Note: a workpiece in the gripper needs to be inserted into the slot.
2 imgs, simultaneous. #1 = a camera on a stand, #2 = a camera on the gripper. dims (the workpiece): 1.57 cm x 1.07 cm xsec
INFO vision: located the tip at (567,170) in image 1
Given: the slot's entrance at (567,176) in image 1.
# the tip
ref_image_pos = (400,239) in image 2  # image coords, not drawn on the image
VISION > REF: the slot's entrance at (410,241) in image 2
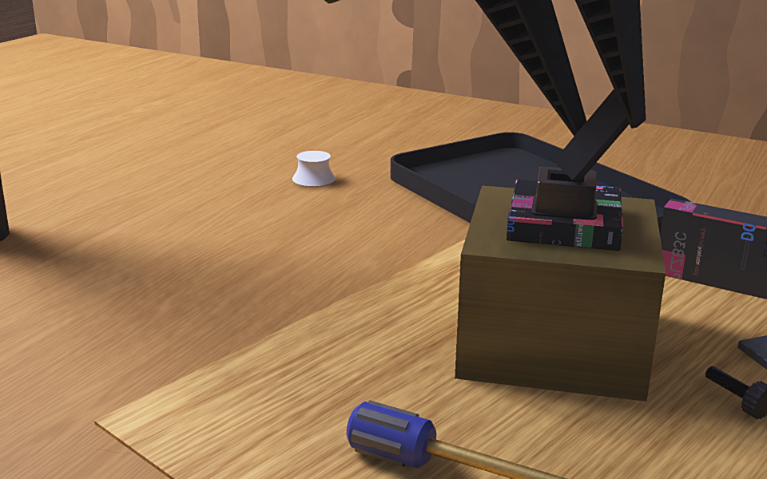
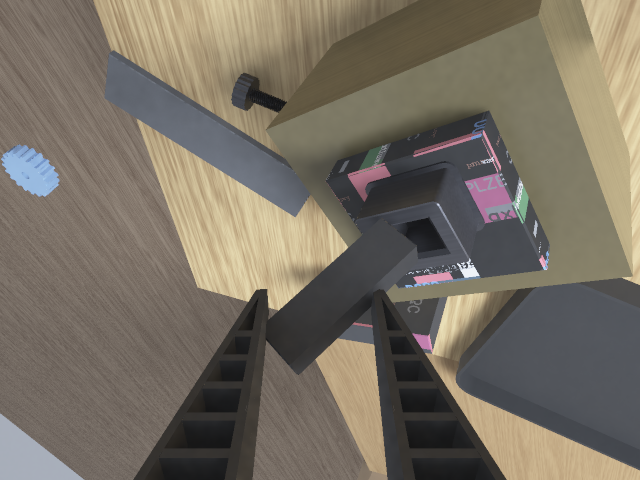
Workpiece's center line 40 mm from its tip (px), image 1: (614,115)
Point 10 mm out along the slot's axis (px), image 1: (568,159)
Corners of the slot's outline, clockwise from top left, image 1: (550,170), (584,173), (584,181), (549,179)
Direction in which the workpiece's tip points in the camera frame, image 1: [-0.54, 0.71, 0.46]
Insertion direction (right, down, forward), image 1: [-0.01, 0.91, 0.41]
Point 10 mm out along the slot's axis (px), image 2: (403,262)
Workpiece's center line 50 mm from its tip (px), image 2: (286,344)
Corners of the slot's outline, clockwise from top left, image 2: (377,231), (426,220), (444,251), (396,259)
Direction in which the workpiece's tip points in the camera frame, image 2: [0.73, -0.65, 0.20]
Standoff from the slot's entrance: 5.0 mm
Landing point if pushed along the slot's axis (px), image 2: (404,229)
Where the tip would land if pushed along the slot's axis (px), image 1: (566,179)
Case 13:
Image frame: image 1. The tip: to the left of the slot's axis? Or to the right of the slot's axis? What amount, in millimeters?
Left, 0.4 mm
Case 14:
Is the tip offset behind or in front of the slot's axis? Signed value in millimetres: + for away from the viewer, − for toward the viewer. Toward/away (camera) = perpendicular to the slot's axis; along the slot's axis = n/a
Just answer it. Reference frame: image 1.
-5.5
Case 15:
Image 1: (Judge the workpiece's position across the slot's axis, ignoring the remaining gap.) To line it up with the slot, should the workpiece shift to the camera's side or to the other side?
the other side
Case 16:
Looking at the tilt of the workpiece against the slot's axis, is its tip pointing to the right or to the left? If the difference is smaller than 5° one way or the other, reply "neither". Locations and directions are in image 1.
Left
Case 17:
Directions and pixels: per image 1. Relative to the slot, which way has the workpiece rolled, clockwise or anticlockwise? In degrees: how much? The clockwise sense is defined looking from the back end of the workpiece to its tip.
Clockwise, 32°
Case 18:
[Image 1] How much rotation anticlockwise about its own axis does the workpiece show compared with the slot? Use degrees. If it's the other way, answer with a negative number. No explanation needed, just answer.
-32
